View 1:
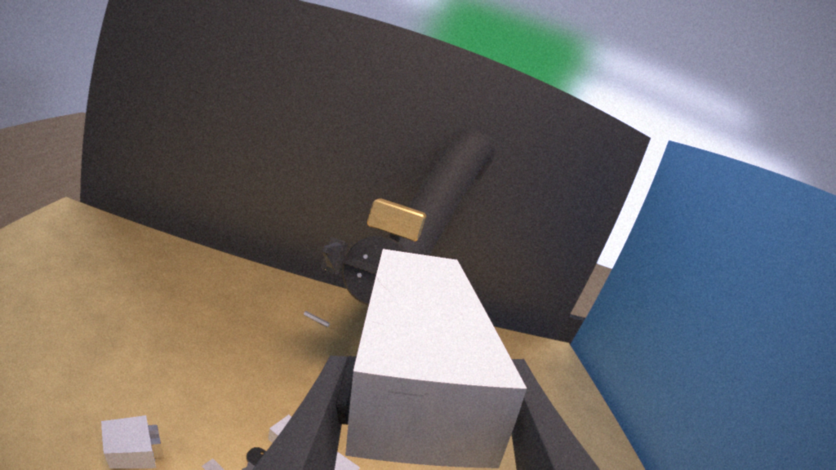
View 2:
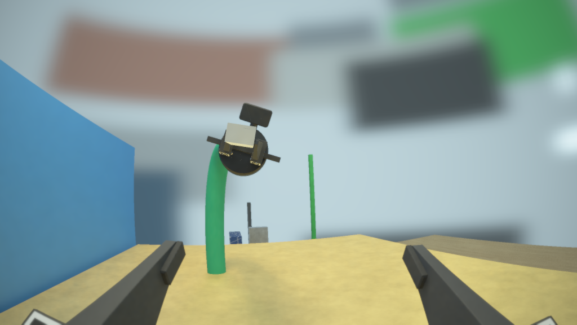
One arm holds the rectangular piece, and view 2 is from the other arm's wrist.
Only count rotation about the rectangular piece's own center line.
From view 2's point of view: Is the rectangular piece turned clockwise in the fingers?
no

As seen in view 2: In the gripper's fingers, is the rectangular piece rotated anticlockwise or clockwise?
anticlockwise
